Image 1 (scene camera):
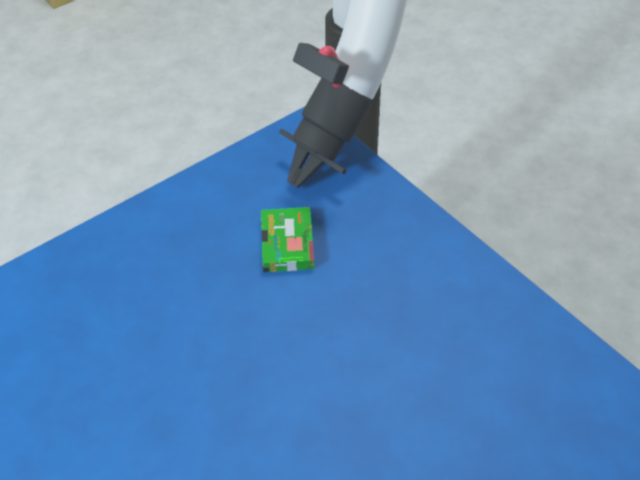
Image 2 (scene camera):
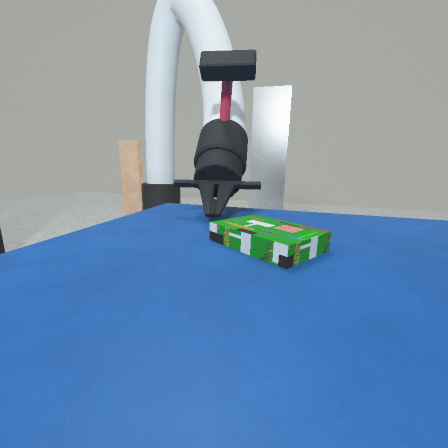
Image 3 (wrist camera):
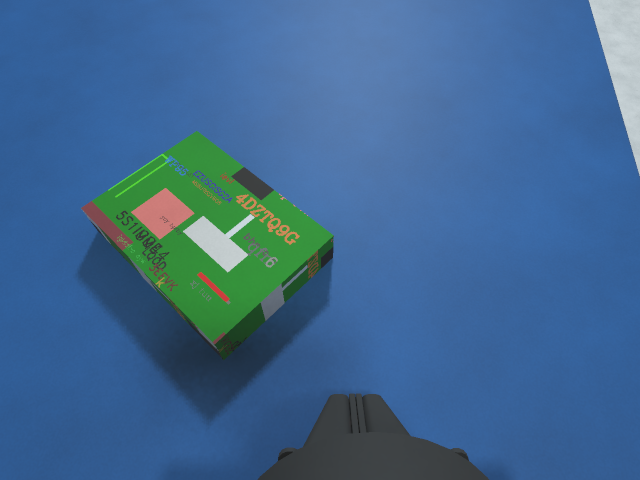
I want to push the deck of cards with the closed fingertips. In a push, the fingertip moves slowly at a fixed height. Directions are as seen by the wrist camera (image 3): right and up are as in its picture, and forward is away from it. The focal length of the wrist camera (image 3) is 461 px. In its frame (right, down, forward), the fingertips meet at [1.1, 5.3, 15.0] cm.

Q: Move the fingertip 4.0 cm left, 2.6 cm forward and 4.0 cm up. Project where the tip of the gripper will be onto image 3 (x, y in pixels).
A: [244, 274]

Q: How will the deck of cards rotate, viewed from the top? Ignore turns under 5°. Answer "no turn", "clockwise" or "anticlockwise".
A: no turn

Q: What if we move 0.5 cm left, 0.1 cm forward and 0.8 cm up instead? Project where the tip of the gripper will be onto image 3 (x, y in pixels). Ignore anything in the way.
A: [340, 376]

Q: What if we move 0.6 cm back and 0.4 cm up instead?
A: [356, 397]

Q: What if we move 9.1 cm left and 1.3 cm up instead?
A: [74, 362]

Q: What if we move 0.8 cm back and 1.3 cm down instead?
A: [356, 453]
